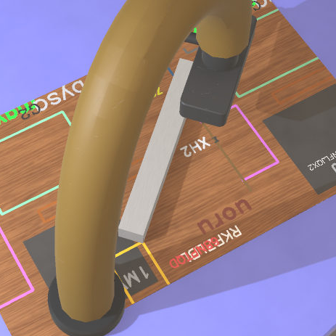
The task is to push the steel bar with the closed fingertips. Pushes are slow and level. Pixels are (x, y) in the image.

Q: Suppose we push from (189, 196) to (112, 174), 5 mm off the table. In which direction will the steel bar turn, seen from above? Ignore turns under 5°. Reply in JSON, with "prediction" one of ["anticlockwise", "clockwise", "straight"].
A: {"prediction": "clockwise"}
